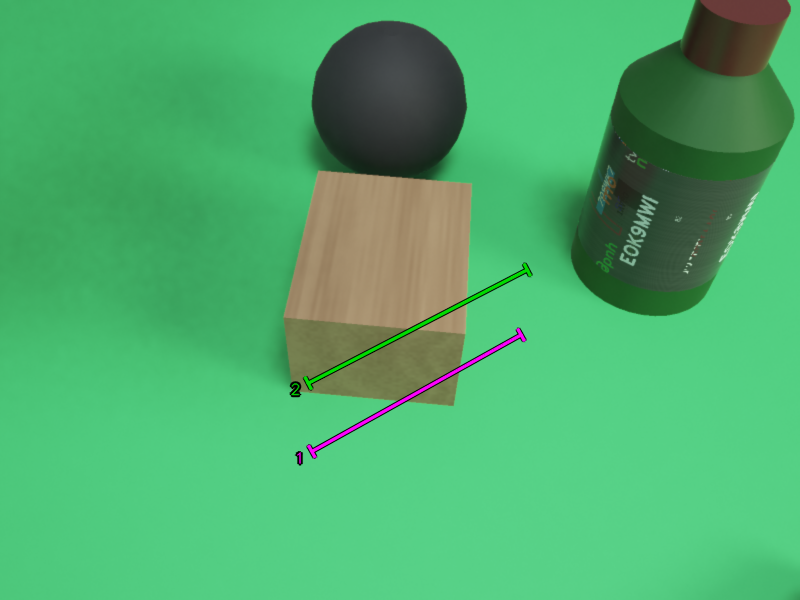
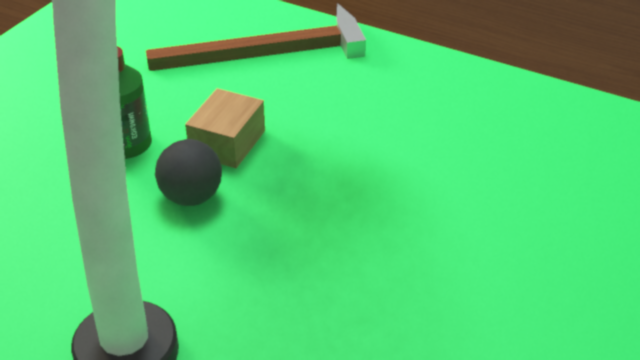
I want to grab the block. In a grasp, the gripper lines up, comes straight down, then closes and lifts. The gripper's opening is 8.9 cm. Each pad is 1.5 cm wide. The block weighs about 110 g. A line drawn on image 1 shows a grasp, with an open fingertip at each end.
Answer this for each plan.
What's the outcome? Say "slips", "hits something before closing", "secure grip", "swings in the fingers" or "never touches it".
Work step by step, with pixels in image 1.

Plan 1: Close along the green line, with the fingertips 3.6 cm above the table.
Open fingertips: (308, 383) and (527, 269)
Way in: clear.
The fingers overlap it by 0.6 cm from their tips.
They meet a corner or a slope.
That's too steep for friction to hold.
Answer: slips
